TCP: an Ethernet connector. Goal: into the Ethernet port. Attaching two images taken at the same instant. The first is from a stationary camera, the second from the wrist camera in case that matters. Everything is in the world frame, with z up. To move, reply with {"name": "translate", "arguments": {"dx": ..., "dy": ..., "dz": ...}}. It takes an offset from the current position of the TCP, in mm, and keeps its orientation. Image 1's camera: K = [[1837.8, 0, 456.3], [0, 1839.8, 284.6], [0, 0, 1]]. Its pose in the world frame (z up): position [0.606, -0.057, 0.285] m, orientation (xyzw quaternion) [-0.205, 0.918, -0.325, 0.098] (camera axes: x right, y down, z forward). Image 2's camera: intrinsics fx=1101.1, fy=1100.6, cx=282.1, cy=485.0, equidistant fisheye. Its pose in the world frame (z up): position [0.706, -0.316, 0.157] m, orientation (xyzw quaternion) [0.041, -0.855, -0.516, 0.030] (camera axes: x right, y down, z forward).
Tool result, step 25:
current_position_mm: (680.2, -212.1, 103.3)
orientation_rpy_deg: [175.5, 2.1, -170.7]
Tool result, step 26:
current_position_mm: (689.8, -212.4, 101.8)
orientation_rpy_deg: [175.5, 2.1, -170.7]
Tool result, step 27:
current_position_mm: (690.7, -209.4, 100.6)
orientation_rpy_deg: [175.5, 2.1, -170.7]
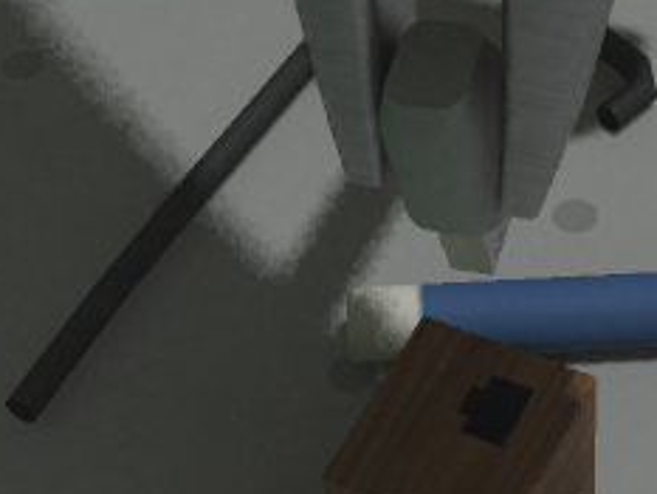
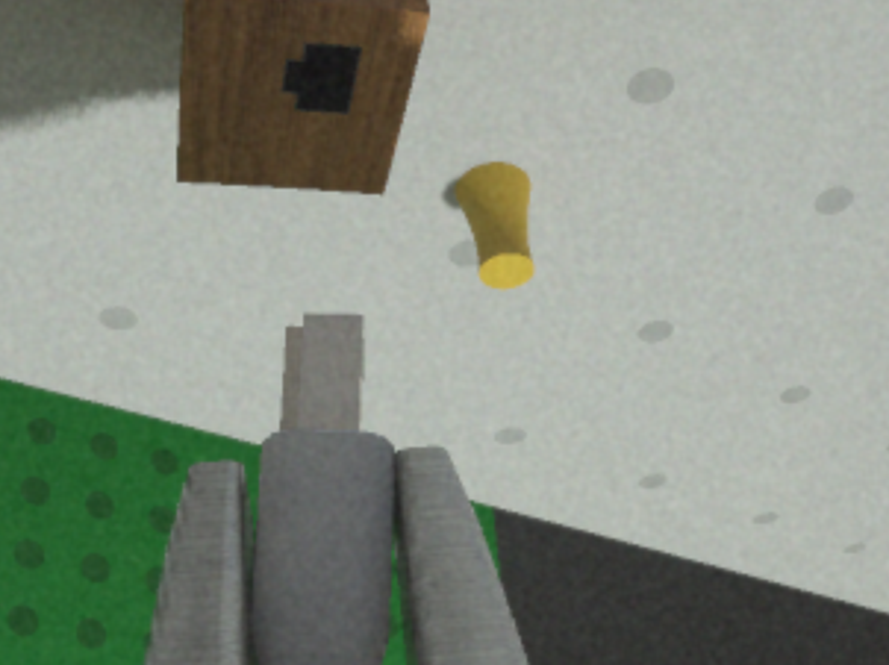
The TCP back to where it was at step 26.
{"name": "translate", "arguments": {"dx": -0.9, "dy": -3.0, "dz": 1.2}}
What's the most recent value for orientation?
[175.5, 2.1, -170.7]
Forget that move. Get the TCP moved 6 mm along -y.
{"name": "translate", "arguments": {"dx": 0.0, "dy": -6.0, "dz": 0.0}}
